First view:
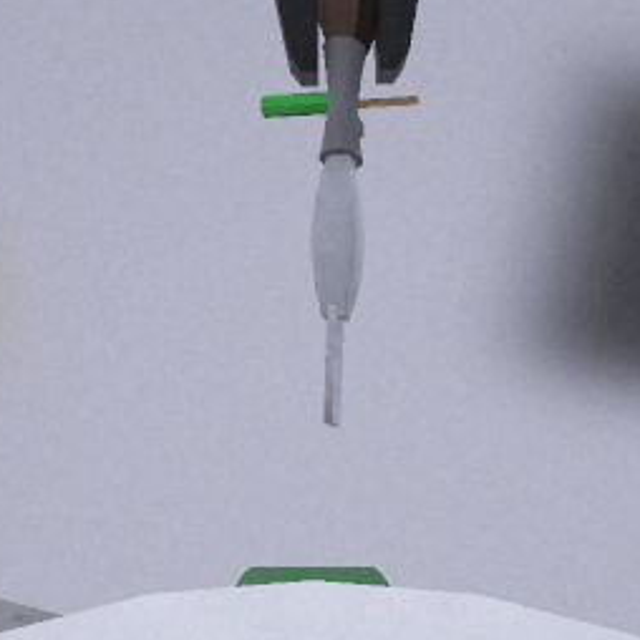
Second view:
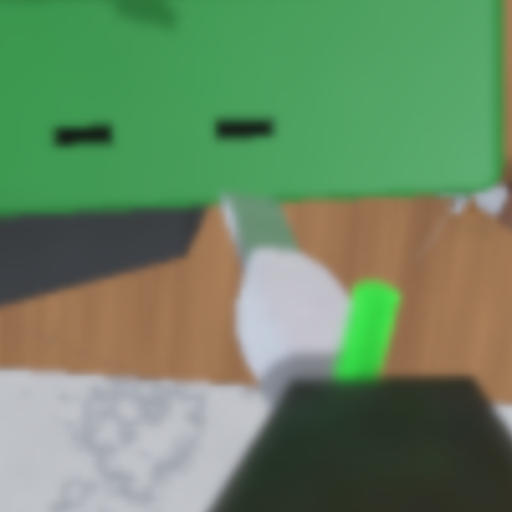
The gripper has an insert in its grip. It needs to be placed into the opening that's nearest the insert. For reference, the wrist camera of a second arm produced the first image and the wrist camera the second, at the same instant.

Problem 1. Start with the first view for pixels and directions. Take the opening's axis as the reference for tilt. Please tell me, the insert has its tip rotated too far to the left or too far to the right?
Too far to the left.
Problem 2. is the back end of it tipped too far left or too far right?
right
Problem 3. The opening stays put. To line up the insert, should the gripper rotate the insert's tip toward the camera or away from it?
Rotate the tip 6° away from the camera.
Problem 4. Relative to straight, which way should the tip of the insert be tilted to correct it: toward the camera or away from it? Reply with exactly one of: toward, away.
away
